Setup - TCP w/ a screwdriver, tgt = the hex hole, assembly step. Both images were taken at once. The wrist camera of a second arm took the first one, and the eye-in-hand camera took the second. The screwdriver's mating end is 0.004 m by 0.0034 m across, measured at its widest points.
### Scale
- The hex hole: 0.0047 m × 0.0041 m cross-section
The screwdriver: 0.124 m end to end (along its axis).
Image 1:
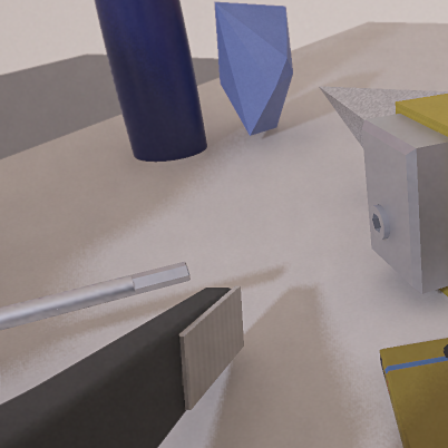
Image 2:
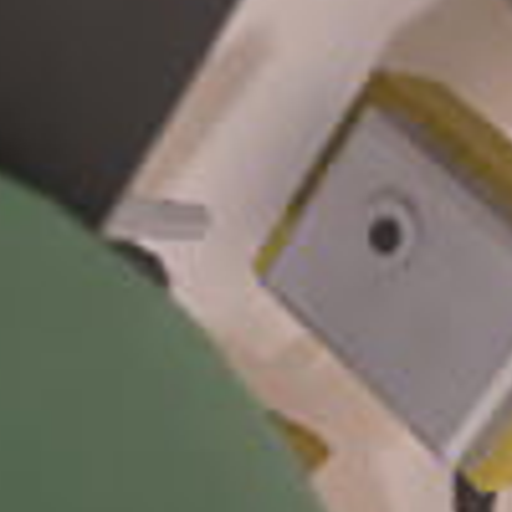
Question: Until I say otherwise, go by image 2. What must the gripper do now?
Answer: It's lined up and straight, so push it straight in.
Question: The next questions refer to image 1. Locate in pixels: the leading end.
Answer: (188, 270)
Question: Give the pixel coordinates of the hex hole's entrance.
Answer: (376, 223)
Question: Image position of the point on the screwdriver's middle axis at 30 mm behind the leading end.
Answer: (11, 316)
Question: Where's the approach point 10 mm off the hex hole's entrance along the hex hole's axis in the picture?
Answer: (334, 233)
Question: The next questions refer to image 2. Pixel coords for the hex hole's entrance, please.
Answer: (385, 235)
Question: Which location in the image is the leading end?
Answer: (195, 222)
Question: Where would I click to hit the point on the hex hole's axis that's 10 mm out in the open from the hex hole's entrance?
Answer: (344, 233)
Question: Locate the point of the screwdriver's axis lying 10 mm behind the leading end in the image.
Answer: (136, 217)
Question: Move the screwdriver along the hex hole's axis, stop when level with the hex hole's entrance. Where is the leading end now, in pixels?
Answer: (385, 233)
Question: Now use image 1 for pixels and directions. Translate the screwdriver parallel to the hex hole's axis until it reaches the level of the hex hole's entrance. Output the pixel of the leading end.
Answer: (376, 223)
